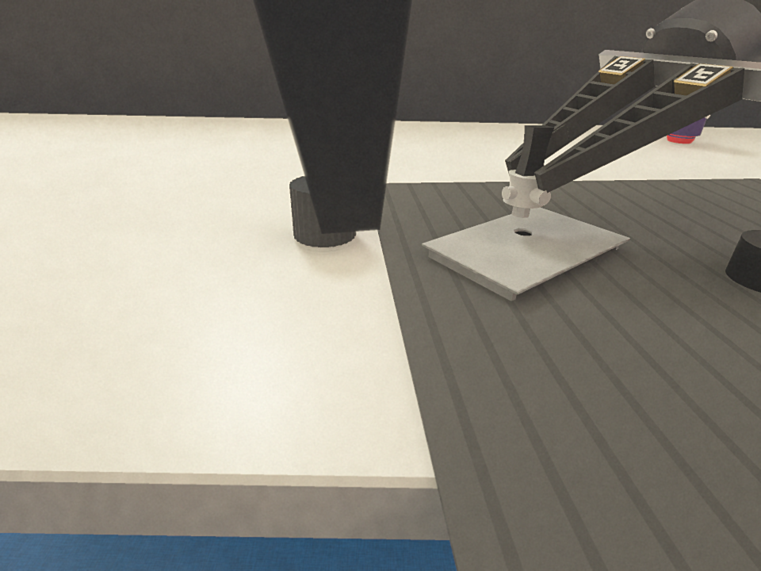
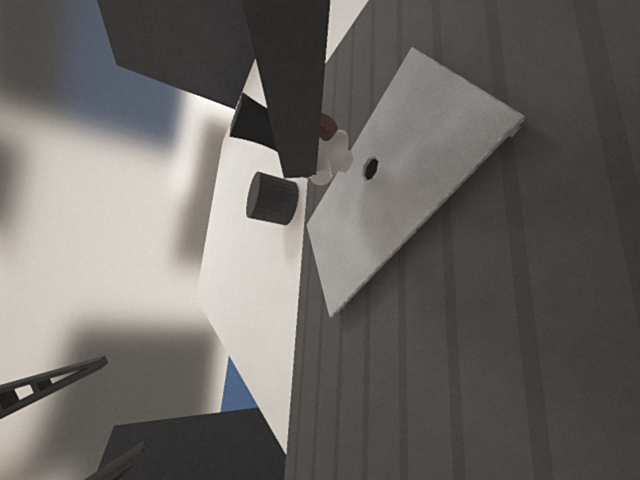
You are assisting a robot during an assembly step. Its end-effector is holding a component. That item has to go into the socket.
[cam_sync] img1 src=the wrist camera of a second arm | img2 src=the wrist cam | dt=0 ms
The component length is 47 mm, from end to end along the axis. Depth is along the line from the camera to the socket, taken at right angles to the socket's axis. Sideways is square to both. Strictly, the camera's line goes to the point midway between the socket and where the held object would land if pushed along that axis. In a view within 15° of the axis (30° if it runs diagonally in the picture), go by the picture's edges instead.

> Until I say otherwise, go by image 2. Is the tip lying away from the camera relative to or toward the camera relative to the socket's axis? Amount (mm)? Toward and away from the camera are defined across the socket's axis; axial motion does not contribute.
away, 3.4 mm

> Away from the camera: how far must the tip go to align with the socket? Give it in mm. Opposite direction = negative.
-3.4

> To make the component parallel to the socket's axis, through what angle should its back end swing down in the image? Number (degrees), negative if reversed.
3

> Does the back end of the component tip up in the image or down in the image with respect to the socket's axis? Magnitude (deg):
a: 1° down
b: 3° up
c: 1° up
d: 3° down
b

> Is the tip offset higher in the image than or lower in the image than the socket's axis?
lower
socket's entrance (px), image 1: (523,232)
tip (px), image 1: (520,215)
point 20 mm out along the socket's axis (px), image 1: (530,197)
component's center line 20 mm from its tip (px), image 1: (528,179)
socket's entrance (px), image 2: (369,168)
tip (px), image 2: (346,162)
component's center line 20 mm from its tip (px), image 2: (305,144)
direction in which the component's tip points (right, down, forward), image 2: [0.85, 0.20, 0.49]
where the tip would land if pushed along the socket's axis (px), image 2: (364,169)
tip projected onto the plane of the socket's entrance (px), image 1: (517,231)

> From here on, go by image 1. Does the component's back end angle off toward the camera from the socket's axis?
no

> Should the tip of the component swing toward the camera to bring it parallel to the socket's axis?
no
